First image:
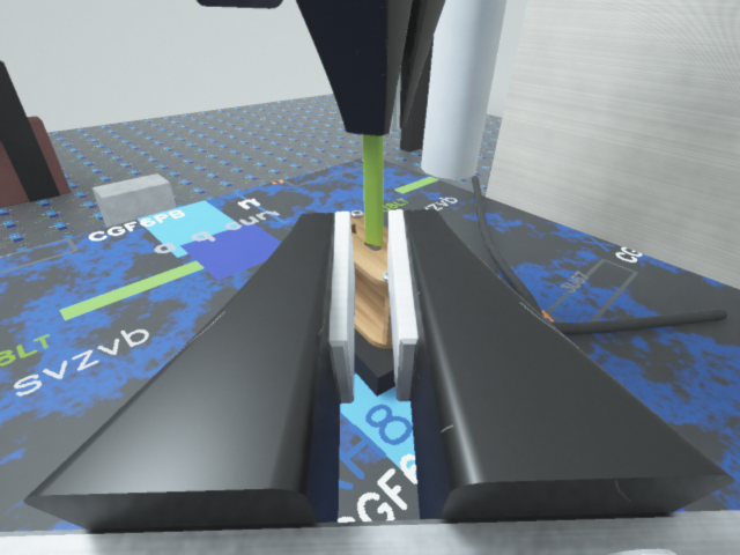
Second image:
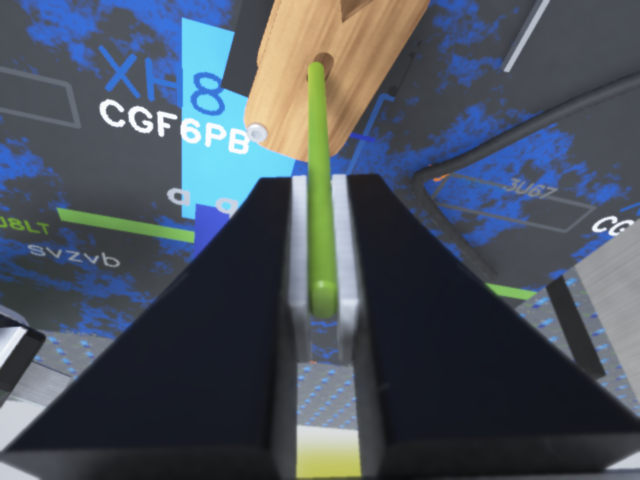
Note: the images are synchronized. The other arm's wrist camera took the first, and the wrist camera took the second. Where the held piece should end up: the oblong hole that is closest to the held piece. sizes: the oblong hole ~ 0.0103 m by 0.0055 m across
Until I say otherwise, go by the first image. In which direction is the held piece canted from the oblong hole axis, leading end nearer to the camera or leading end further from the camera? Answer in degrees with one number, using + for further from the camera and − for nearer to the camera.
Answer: -4

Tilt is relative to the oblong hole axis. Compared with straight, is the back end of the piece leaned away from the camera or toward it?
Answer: Away from the camera

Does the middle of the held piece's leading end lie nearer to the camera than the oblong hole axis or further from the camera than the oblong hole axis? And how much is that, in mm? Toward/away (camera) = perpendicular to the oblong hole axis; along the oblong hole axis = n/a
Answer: nearer, 1.4 mm

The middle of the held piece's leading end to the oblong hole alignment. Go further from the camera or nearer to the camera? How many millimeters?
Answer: further, 1.4 mm

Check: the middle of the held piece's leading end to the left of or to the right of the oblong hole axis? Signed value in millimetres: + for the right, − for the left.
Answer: 0.5

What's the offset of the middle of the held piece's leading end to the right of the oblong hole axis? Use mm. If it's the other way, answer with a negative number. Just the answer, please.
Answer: 0.5

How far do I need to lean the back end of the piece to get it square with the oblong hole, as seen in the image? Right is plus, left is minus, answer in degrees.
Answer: 3°

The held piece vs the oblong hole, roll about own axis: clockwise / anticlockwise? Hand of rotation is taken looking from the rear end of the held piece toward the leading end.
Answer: anticlockwise

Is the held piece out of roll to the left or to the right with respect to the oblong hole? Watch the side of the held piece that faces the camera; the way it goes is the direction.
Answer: right

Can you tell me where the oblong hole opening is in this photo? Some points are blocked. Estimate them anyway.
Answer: (372, 245)

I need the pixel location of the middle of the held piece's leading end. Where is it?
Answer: (373, 243)

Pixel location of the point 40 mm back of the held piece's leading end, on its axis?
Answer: (373, 156)

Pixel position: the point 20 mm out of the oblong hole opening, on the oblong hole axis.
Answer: (374, 206)

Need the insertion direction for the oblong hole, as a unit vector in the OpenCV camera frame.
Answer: [-0.04, 0.82, 0.57]

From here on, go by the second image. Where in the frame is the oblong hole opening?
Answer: (320, 70)

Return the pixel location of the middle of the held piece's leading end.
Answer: (316, 78)

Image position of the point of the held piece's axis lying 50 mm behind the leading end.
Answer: (320, 202)

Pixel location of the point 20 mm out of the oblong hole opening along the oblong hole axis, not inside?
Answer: (318, 114)

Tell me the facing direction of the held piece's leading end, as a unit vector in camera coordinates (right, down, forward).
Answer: [-0.02, -0.73, 0.68]

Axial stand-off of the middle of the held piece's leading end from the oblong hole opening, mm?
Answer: 1.9 mm

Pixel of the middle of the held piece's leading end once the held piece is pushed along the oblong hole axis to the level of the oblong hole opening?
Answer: (316, 74)

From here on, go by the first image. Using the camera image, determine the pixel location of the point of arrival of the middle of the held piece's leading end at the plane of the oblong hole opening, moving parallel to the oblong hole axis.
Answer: (373, 247)
